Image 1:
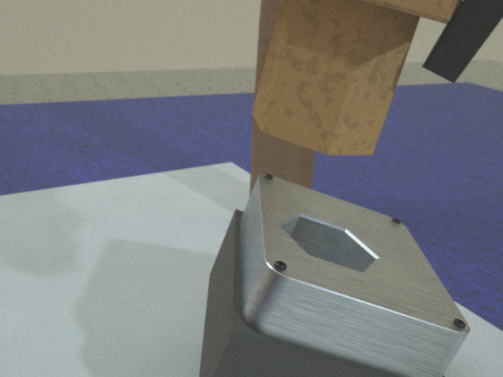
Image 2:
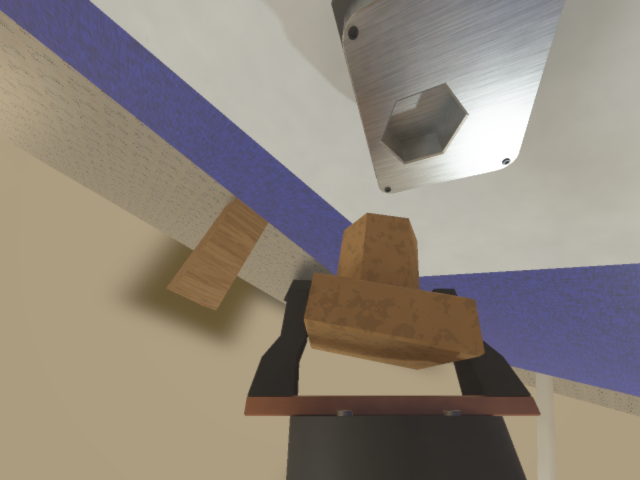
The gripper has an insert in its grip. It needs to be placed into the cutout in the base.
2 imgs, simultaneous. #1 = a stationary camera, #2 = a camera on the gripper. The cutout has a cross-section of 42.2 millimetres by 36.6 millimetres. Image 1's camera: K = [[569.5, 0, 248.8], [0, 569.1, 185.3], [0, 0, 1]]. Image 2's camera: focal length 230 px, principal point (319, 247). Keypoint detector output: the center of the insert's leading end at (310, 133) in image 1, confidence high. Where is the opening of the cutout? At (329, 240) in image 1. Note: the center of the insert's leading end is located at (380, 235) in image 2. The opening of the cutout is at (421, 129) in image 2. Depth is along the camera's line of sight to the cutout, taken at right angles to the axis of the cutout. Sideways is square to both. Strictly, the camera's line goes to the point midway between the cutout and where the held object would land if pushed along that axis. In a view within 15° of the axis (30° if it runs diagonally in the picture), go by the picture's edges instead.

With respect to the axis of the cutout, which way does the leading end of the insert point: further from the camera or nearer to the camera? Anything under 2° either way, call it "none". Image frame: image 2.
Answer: none

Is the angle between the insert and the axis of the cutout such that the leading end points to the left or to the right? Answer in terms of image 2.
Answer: Right

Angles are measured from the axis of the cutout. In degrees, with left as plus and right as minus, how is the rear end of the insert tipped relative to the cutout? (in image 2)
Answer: +6°

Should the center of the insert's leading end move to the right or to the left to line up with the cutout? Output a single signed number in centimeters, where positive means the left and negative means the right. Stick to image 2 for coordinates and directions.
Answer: -3.02

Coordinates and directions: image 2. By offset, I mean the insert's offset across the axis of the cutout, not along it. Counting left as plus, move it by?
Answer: -30.2 mm

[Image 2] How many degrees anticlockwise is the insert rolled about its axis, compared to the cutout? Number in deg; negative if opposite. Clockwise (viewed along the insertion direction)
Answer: -23

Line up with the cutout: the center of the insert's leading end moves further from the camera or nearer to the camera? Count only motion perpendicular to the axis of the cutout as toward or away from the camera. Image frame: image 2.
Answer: Nearer

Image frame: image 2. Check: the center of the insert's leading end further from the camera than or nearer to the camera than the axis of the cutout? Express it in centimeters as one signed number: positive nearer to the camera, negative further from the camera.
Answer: -2.85
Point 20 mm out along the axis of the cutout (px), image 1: (349, 197)
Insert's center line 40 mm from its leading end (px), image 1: (348, 6)
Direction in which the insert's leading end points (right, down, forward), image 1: [-0.25, 0.91, 0.34]
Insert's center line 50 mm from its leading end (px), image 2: (374, 324)
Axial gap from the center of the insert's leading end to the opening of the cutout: 4.46 cm
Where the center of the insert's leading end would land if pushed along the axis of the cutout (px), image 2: (376, 183)
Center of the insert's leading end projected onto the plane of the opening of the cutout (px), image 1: (260, 250)

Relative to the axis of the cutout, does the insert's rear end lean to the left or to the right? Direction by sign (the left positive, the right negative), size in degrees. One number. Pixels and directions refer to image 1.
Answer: +6

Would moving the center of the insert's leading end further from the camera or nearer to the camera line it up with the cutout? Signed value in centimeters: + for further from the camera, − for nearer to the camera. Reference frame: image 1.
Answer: +3.55

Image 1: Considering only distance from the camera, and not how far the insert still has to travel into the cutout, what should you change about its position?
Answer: Move it farther from the camera
